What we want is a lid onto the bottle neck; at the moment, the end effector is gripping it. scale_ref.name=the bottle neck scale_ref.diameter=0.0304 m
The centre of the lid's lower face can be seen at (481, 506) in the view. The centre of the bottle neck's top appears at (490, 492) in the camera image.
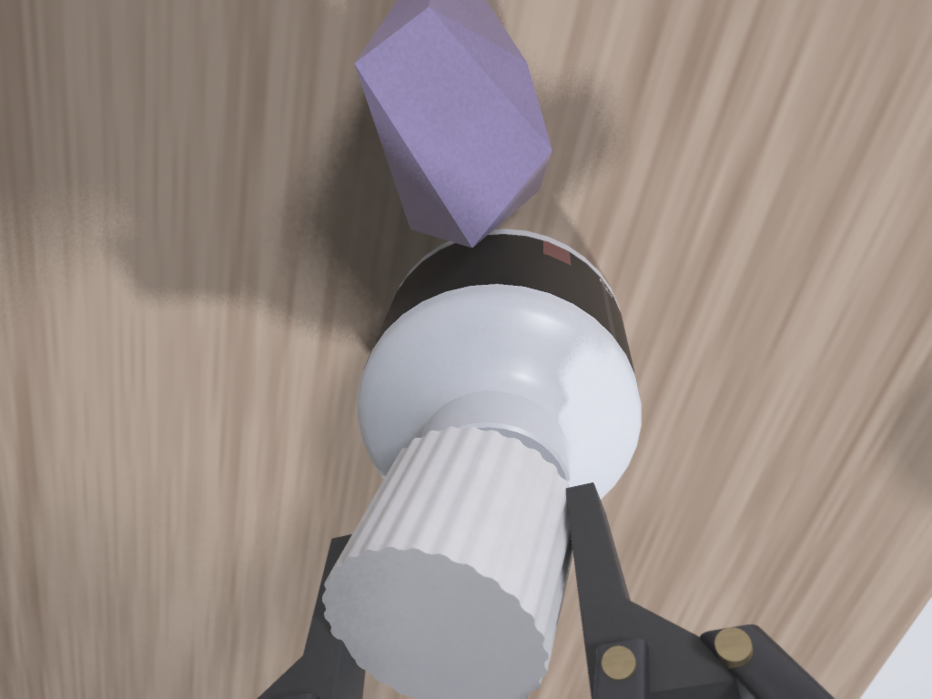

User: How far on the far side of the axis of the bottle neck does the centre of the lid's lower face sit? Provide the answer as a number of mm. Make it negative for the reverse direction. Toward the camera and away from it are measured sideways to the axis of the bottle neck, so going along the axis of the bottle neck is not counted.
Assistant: 0
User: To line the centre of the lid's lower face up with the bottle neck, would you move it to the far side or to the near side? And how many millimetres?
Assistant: 0 mm
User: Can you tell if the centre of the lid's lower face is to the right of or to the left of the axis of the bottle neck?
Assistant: Left
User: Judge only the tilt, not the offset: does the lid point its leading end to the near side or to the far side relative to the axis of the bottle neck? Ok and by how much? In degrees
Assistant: Near side, 4.6 degrees
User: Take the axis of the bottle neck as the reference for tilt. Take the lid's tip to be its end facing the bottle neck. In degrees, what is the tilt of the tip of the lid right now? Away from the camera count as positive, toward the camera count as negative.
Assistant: -4.6°
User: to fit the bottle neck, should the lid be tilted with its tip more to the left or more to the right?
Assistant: left
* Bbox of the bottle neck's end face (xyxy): [414, 427, 568, 550]
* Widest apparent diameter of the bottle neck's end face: 154 px
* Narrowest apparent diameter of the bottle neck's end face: 122 px
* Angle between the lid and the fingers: 19.1 degrees
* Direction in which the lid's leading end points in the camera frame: [0.28, -0.50, 0.82]
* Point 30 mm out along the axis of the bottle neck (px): (479, 615)
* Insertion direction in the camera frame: [0.09, -0.46, 0.88]
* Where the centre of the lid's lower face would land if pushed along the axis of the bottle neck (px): (482, 492)
